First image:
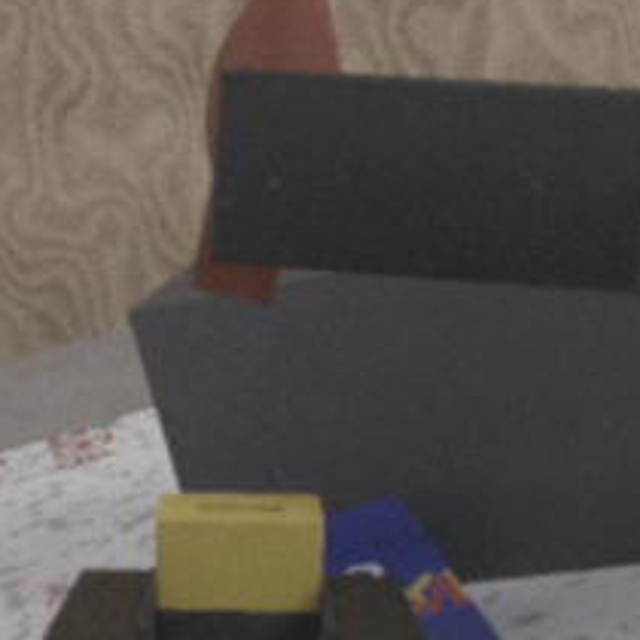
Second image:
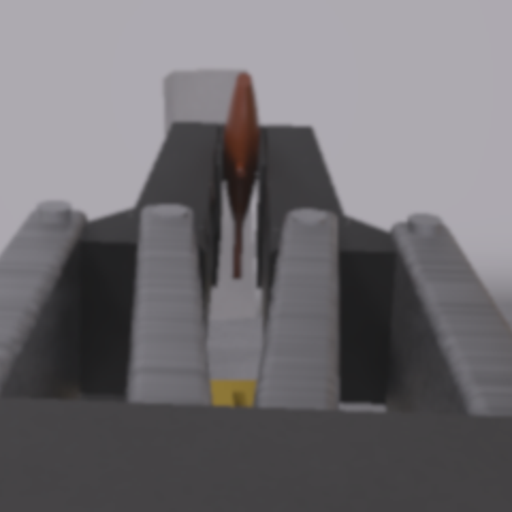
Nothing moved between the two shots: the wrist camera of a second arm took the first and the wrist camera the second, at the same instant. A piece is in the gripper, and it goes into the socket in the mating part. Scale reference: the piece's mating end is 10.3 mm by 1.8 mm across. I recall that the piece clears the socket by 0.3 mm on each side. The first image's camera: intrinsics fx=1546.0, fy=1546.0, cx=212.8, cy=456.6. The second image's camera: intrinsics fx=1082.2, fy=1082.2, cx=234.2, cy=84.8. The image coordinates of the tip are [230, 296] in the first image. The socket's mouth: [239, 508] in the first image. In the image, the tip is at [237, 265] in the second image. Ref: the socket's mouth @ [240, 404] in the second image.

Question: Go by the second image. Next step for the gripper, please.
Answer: Tilt the piece's rear end 11 deg further from the camera, pivoting on its tip. Roll it 5 deg anticlockwise, as seen from its rear end. Move the piece 1.5 mm to the right and 1.5 mm nearer to the camera. Then slide it straight in.
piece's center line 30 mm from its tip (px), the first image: [283, 47]
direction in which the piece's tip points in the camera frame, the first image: [-0.20, 0.94, 0.27]
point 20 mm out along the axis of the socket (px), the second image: [243, 305]
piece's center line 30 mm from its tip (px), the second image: [242, 117]
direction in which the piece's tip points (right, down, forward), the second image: [-0.03, 0.93, 0.37]
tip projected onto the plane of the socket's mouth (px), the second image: [233, 400]
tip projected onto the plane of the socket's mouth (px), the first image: [226, 510]
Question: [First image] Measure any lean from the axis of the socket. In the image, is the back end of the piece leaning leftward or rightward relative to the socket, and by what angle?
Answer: Rightward, 11°
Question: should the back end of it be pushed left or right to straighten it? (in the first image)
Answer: left
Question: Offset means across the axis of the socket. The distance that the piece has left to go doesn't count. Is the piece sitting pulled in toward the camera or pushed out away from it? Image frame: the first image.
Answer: Pulled in toward the camera, 1.3 mm.
